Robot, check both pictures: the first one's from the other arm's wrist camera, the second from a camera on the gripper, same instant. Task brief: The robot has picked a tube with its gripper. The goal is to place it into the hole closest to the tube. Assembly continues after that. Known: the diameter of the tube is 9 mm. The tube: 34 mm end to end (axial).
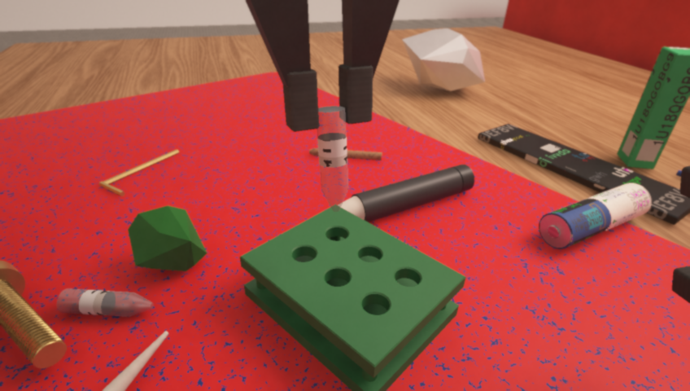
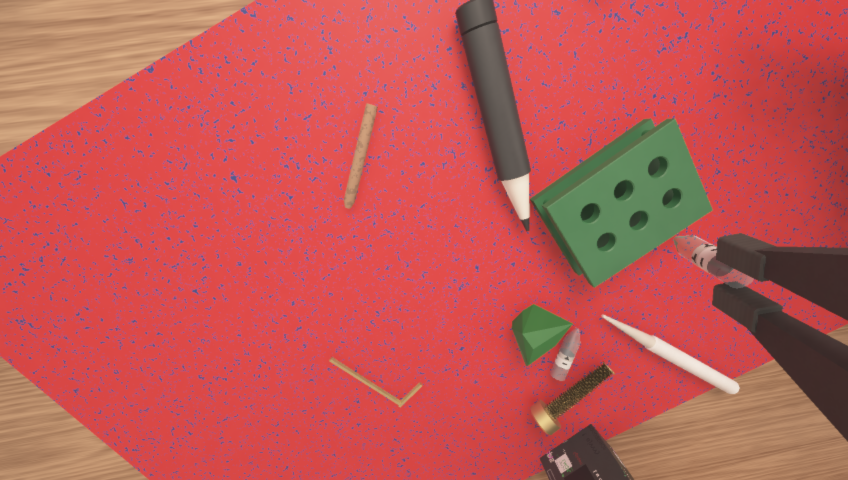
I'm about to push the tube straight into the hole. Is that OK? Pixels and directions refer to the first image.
No. Swing the tube's rear end 4° right and 8° closer to the camera, pivoting on its leading end. Shift the tube 0.8 mm right and 3.1 mm closer to the camera. Then guide it straight in.
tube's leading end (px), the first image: (336, 210)
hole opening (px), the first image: (337, 276)
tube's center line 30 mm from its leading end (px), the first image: (331, 123)
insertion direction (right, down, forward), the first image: [-0.02, 0.85, 0.53]
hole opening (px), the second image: (639, 220)
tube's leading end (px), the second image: (676, 238)
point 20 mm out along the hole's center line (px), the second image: (670, 233)
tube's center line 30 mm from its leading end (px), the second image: (730, 270)
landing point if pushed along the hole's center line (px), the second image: (633, 221)
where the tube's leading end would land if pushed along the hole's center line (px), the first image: (335, 270)

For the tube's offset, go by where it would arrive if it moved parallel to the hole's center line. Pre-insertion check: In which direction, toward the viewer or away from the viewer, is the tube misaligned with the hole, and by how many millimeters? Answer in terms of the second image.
Toward the viewer, 2.9 mm

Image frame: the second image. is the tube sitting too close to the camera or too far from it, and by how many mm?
too close to the camera, 2.9 mm
